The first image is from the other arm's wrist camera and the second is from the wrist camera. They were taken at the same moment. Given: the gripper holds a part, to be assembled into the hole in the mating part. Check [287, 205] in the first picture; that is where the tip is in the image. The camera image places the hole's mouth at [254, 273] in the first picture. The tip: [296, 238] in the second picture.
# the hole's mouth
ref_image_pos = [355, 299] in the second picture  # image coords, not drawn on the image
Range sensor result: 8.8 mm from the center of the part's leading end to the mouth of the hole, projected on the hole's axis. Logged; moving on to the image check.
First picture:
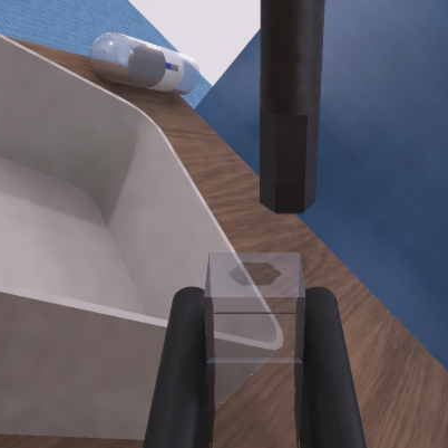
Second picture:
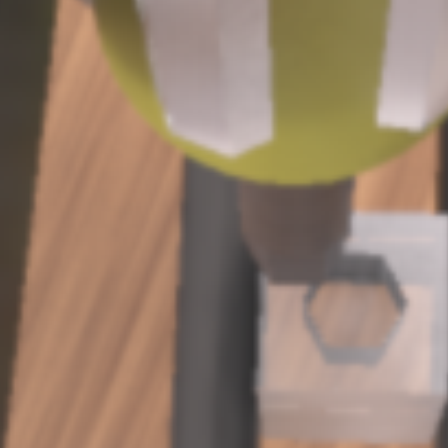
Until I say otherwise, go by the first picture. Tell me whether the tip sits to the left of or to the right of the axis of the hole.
Right
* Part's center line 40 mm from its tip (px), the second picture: [295, 44]
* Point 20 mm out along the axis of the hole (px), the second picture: [363, 230]
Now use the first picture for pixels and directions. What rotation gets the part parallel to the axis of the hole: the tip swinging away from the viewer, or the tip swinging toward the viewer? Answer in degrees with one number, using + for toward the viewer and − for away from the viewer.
0
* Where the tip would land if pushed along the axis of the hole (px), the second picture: [296, 268]
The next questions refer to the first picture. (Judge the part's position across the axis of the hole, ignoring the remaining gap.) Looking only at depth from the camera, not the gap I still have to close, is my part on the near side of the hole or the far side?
It's on the near side.
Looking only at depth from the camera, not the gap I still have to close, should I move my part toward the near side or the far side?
Toward the far side.
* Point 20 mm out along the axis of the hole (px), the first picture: [254, 89]
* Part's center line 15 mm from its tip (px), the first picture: [291, 51]
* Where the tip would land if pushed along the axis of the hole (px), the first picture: [285, 281]
